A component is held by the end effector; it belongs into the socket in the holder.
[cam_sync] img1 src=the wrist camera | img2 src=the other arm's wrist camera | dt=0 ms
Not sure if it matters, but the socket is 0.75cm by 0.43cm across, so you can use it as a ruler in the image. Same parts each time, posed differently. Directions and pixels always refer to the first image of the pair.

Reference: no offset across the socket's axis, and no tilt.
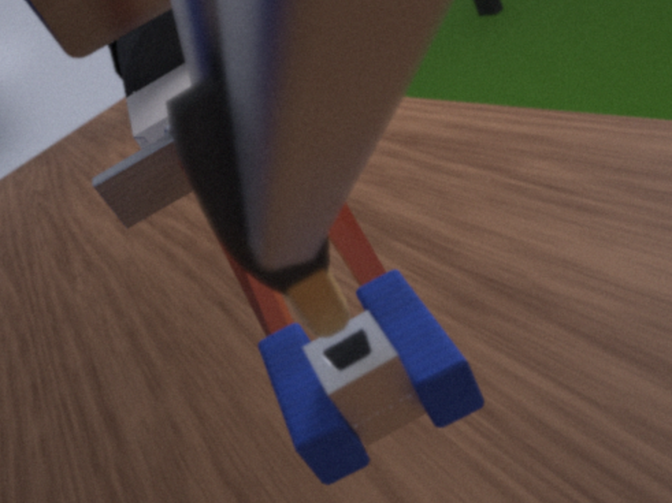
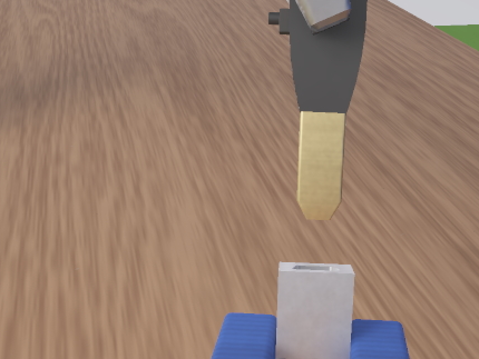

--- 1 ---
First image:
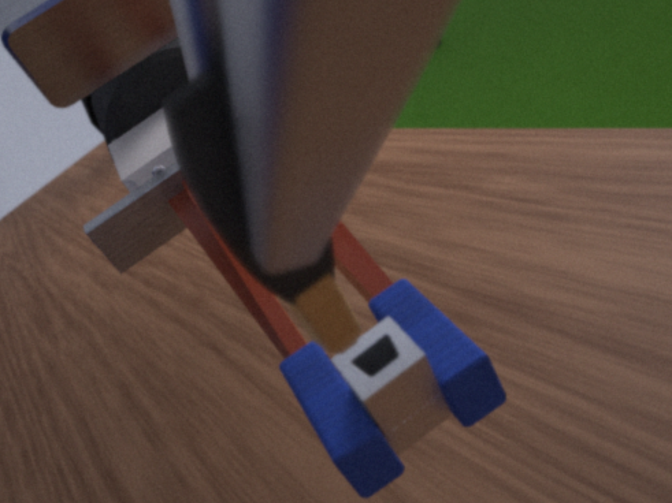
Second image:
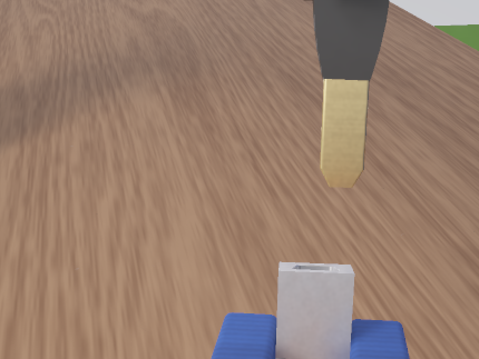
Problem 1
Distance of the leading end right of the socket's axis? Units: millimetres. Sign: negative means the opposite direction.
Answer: -3.0

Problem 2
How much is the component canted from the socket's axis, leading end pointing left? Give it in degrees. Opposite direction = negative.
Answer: 0

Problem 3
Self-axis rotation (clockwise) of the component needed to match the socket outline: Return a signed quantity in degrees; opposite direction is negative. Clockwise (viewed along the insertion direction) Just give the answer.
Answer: 0

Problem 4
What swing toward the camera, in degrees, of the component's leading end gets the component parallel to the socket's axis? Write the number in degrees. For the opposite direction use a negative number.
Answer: -3
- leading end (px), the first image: (345, 343)

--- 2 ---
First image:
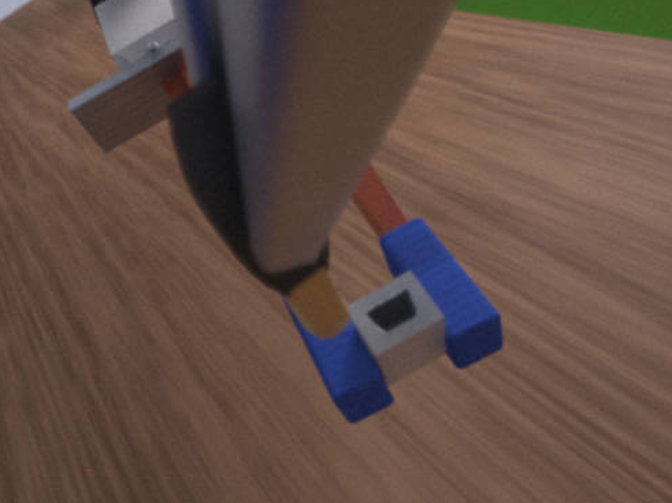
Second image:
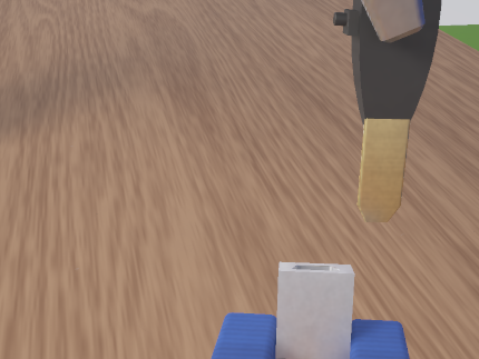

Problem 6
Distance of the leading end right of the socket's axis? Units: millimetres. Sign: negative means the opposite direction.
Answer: -9.0

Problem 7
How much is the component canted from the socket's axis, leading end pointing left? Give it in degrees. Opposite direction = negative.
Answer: -3

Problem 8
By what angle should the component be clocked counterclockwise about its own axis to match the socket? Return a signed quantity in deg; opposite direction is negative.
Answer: -9

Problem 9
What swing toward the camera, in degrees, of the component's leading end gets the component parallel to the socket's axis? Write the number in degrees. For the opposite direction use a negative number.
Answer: -13
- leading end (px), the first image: (334, 328)
